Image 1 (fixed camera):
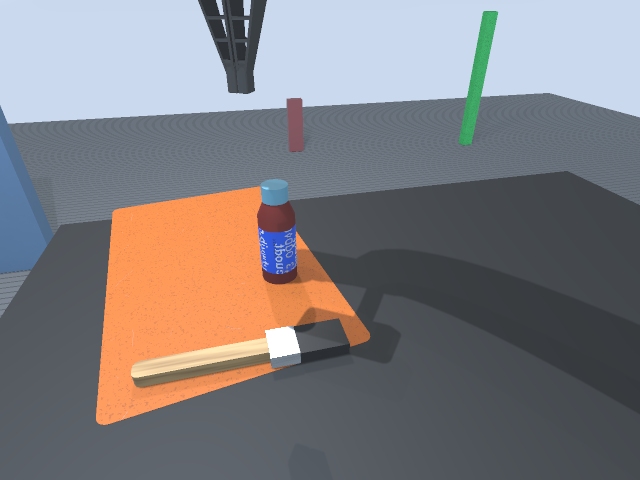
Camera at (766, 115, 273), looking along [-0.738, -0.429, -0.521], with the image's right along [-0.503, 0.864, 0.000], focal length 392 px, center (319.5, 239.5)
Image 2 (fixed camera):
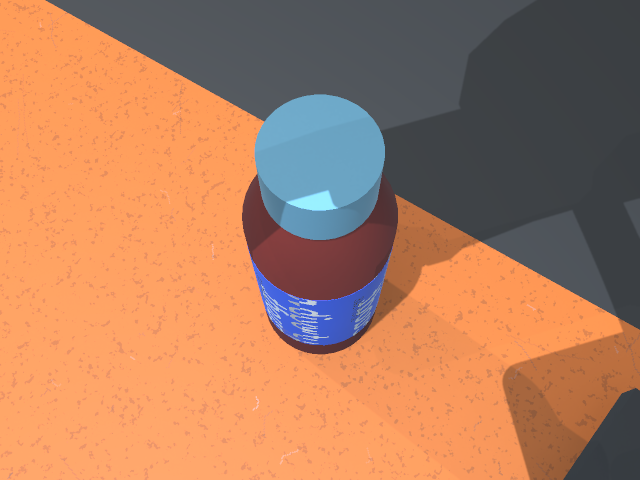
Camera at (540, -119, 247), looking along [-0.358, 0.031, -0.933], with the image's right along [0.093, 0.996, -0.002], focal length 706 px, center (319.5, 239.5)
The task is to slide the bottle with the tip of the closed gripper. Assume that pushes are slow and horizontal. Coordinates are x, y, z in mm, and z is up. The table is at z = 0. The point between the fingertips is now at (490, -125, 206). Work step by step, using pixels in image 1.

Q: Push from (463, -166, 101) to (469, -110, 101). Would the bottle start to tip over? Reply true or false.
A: Center of mass: (277, 237)
Path: (238, 183) to (277, 196)
The push is 101 mm up, and the edge of the base is 20 mm past the center of mass.
Tipping takes table friction over about 0.2, and most tables have more.
Answer: true
